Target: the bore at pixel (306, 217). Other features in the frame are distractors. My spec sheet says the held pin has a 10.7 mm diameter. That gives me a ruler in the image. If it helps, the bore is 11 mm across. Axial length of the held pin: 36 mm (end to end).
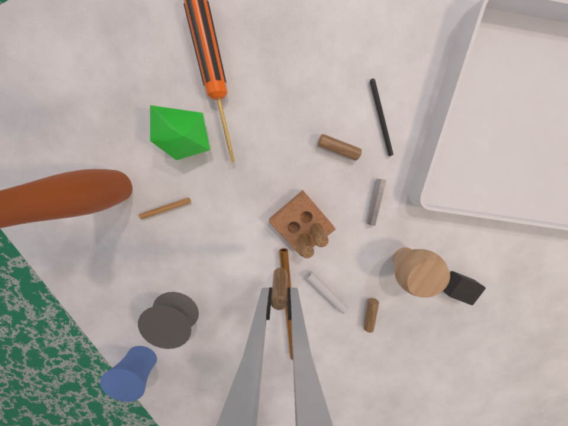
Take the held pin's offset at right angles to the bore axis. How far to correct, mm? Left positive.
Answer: -26.2 mm
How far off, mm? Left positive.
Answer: 26.2 mm
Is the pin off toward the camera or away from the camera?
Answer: away from the camera
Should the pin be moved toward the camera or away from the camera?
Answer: toward the camera
